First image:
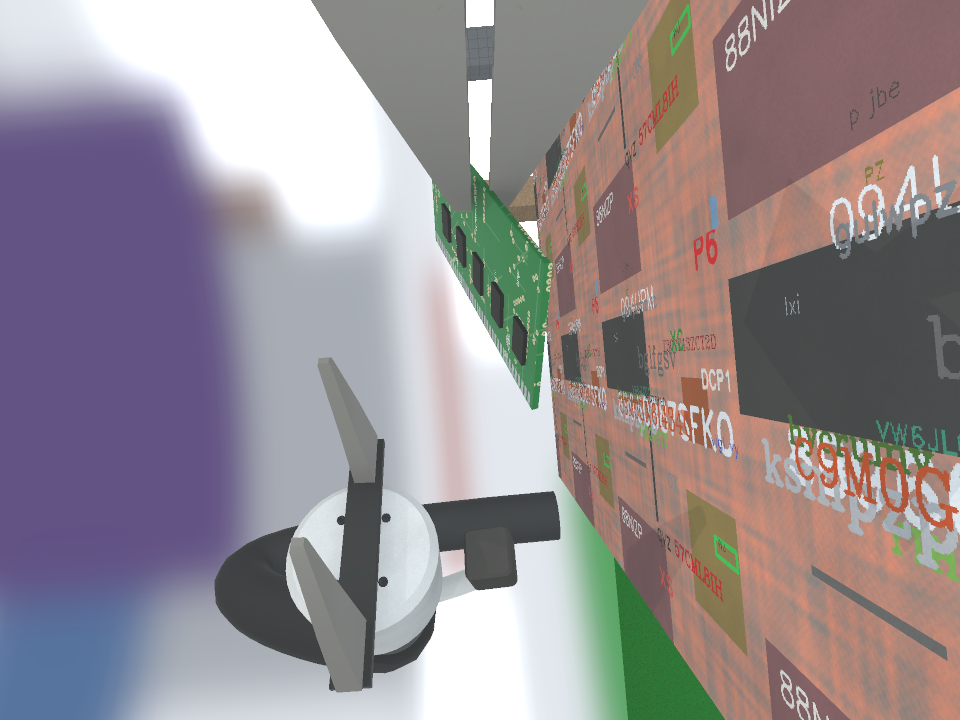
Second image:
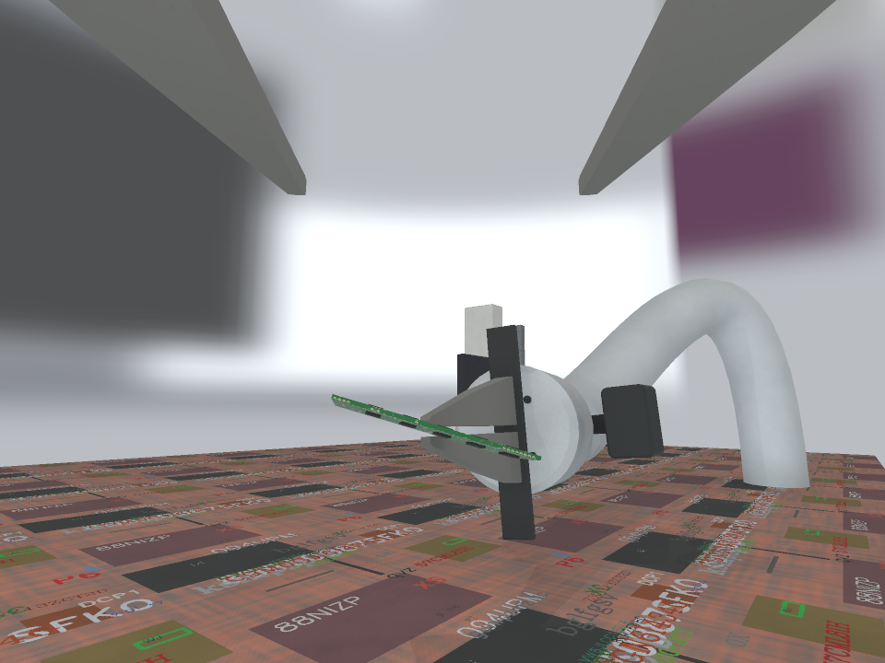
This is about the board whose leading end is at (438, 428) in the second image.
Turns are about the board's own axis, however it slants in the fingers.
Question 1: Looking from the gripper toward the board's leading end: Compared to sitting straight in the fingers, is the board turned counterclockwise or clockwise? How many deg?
Counterclockwise, 19.3°
